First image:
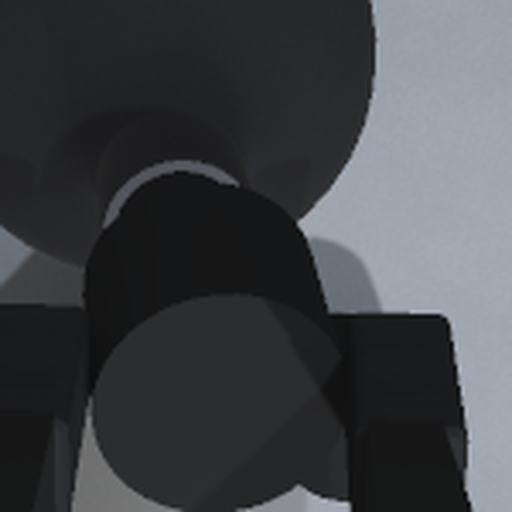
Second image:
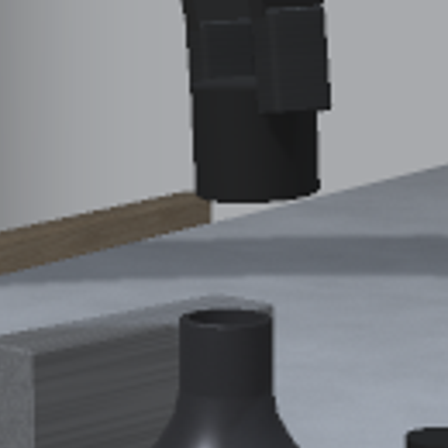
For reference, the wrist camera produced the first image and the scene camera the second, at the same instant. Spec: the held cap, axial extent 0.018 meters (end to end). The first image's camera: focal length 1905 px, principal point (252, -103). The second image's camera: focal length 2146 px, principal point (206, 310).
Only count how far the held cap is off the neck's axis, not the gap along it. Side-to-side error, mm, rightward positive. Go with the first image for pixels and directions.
1.0 mm

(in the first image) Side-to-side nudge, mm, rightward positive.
-1.0 mm

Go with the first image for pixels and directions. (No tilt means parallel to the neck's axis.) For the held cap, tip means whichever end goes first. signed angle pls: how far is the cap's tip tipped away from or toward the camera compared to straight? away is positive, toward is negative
-4°

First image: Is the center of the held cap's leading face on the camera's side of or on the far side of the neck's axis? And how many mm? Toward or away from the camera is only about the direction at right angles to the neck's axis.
Camera's side, 5.2 mm

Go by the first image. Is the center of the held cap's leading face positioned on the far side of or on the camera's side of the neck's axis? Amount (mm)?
Camera's side, 5.2 mm

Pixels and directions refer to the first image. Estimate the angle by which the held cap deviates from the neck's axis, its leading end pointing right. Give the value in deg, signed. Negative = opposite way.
0

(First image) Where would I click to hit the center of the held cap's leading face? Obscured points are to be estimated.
(199, 283)

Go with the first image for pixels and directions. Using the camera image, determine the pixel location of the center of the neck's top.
(179, 230)

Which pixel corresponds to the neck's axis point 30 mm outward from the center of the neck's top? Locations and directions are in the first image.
(206, 392)

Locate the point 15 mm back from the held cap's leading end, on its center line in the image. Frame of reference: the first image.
(217, 382)

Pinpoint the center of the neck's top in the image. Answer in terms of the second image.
(226, 317)

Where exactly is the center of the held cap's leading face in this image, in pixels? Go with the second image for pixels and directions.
(257, 192)

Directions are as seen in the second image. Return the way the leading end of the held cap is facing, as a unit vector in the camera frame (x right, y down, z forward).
[0.05, 0.97, 0.22]

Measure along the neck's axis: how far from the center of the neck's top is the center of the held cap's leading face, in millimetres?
20.7 mm

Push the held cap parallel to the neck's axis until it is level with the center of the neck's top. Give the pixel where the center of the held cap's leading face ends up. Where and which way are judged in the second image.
(256, 315)

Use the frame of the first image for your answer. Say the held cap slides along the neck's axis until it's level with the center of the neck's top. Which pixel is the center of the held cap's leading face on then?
(181, 182)
